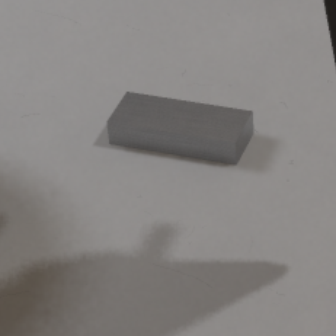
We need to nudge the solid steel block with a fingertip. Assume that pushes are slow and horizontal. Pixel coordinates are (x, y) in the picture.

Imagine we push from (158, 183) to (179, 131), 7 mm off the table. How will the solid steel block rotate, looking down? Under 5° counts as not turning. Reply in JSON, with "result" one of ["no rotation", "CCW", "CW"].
{"result": "no rotation"}
